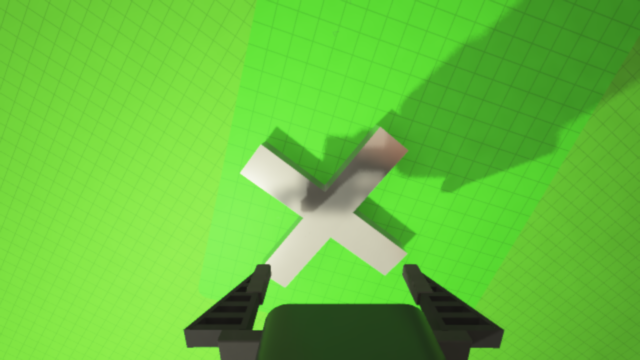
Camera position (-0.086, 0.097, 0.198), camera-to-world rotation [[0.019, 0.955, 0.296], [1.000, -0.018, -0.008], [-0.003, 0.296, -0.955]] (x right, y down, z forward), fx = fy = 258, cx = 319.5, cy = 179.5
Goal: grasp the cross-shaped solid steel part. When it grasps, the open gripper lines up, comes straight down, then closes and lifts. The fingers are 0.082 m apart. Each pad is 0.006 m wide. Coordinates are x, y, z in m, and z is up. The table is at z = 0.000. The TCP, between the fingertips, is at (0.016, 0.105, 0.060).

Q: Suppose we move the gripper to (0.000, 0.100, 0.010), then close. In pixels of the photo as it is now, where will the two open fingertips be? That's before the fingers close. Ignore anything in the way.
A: (275, 213) and (379, 213)

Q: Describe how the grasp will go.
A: It's held firmly, and lifts cleanly.

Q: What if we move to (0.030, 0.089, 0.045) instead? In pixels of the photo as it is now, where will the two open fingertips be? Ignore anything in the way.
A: (254, 272) and (371, 272)

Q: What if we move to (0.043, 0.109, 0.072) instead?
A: (278, 318) and (412, 318)

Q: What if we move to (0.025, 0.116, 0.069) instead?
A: (287, 290) and (423, 290)

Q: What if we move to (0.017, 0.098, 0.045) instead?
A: (265, 257) and (385, 257)

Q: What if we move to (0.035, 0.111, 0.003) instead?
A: (292, 246) and (387, 246)

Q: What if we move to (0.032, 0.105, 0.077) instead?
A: (267, 312) and (409, 312)
